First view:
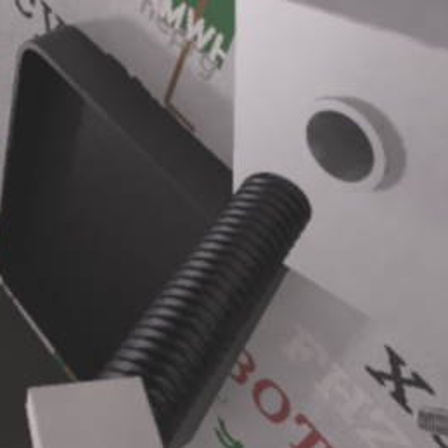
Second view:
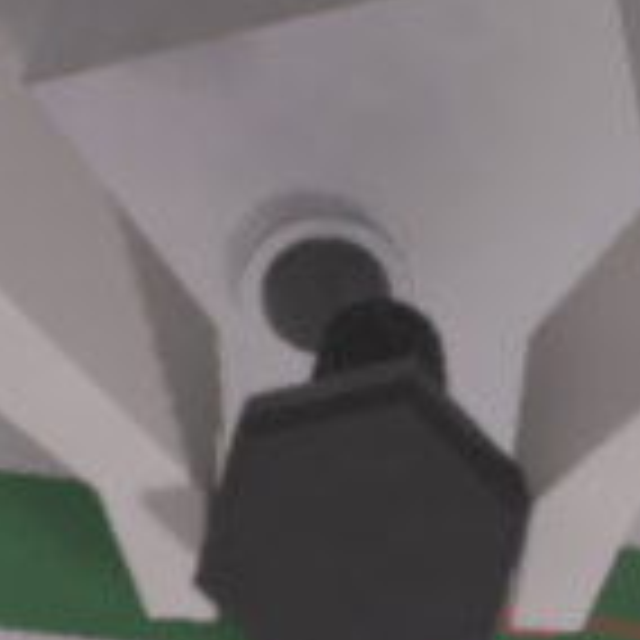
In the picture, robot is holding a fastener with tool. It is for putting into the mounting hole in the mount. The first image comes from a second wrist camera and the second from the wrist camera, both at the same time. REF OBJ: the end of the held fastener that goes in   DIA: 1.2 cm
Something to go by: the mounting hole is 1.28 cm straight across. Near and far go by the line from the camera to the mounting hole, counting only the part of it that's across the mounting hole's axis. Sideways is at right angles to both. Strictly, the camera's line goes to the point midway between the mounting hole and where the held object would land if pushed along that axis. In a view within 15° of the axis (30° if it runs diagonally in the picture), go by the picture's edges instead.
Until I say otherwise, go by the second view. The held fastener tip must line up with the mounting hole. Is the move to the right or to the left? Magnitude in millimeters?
Left, 5 mm
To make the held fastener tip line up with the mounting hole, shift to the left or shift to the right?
Left
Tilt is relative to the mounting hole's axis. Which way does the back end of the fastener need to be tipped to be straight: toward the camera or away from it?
The back end needs to be tipped away from the camera.
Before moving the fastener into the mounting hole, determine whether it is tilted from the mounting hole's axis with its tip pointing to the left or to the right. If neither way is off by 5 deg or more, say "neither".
neither
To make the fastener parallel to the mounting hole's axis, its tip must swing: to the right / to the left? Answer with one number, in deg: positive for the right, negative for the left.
-1
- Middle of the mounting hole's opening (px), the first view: (338, 146)
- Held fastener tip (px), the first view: (276, 200)
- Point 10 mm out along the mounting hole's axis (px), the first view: (296, 171)
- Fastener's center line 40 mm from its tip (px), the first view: (153, 379)
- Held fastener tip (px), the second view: (381, 359)
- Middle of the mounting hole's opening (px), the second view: (325, 296)
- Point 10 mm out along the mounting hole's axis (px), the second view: (322, 345)
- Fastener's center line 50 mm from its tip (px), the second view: (368, 476)
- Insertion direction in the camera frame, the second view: [0.04, -0.56, 0.83]
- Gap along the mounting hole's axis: 12 mm
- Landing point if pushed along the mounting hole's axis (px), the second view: (382, 298)
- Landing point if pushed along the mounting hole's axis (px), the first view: (328, 169)
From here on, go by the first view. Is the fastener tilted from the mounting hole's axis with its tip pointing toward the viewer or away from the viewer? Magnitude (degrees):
Away, 9 deg
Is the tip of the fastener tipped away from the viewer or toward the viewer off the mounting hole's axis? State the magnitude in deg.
Away, 9 deg
